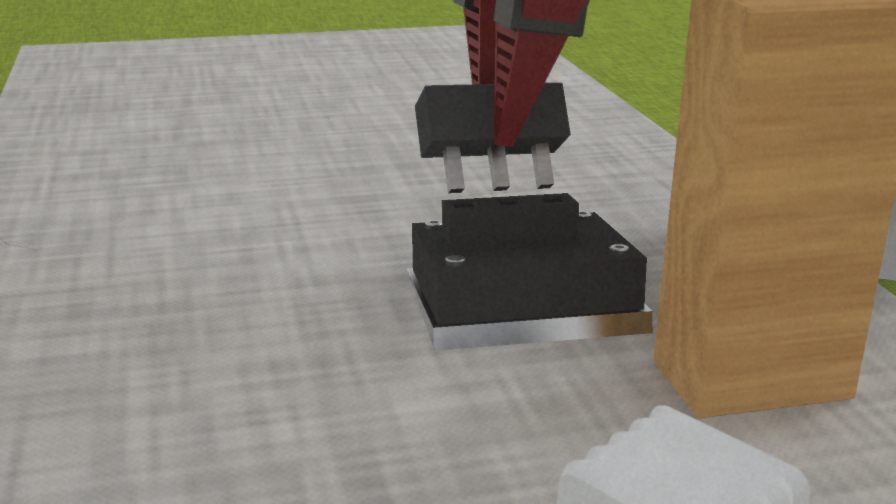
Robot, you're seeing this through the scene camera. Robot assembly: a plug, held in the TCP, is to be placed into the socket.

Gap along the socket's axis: 5.0 mm
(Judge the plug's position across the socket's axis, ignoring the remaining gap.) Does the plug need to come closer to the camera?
No.
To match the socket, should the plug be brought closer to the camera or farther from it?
Farther
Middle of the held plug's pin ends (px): (501,188)
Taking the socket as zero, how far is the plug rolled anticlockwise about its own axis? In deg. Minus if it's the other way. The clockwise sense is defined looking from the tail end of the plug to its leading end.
5
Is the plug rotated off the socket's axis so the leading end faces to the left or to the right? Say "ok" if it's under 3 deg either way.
Right
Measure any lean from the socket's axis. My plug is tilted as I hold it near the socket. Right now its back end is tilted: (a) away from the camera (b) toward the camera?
a
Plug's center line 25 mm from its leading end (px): (488,98)
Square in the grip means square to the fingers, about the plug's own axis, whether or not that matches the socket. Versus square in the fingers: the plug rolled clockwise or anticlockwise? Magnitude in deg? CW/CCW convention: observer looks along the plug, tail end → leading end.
Anticlockwise, 6 deg
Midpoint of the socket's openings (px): (509,201)
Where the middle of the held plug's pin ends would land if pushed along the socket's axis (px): (501,207)
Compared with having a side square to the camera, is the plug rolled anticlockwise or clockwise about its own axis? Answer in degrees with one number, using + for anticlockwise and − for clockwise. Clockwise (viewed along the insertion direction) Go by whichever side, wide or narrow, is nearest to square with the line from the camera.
18
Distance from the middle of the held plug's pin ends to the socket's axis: 6.1 mm
